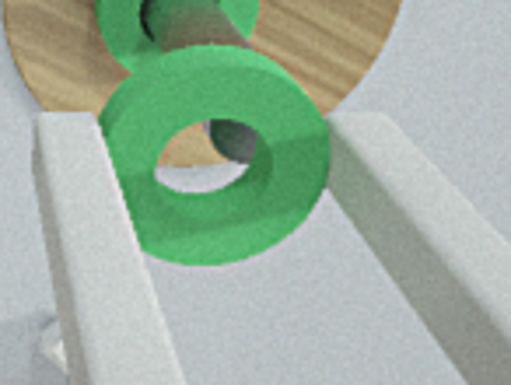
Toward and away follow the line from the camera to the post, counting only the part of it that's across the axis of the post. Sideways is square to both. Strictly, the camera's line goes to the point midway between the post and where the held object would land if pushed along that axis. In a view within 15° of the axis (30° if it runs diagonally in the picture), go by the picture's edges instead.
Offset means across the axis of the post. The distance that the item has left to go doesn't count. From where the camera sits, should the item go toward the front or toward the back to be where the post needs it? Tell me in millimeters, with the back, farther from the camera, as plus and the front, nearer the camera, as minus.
+7.2 mm
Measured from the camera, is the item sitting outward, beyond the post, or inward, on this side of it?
Inward
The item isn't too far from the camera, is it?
No, it isn't.
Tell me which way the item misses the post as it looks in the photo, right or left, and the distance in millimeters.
Left, 9.1 millimeters
